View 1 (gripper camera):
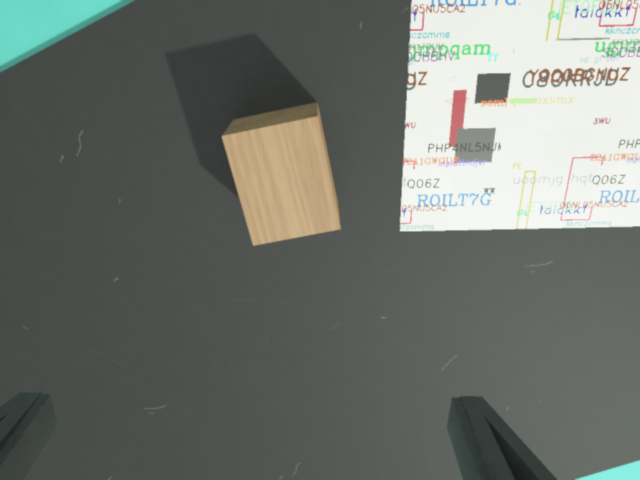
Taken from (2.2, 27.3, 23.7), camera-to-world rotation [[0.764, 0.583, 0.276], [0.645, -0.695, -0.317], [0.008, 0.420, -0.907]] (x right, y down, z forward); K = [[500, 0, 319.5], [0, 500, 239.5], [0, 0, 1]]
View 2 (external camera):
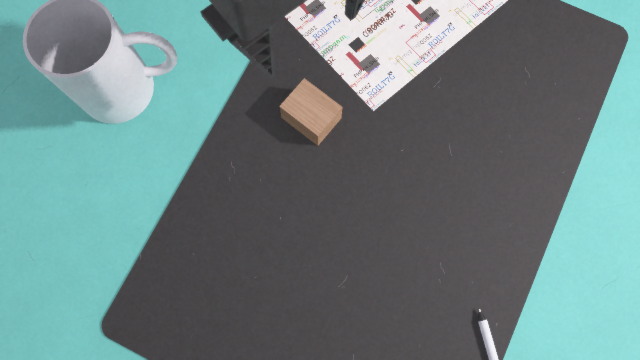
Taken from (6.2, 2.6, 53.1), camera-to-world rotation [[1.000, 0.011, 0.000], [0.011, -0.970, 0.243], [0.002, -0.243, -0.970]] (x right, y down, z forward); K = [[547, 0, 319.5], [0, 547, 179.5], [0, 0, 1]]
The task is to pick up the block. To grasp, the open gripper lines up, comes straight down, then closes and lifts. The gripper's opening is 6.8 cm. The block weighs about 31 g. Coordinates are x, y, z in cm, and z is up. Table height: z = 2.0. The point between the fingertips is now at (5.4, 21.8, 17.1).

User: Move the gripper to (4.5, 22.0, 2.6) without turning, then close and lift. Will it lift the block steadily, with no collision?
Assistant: Yes.

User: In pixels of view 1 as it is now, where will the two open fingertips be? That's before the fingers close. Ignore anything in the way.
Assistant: (197, 149) and (355, 151)

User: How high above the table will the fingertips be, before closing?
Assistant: 0.6 cm

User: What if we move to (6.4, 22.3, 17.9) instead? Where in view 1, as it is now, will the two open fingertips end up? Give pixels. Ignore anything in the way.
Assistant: (99, 455) and (523, 457)

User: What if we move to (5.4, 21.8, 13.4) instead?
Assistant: (127, 297) and (412, 301)

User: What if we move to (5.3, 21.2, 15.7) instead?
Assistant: (66, 374) and (405, 377)

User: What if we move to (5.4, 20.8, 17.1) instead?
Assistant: (27, 442) and (406, 445)
